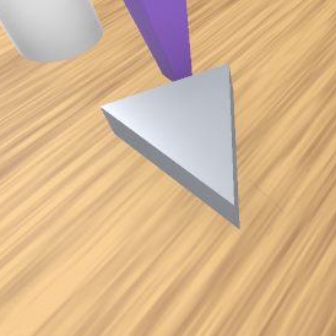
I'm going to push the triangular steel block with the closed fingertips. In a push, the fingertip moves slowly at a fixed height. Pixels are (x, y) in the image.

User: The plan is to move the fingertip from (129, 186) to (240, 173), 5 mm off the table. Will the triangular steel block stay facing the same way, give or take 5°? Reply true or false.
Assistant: false
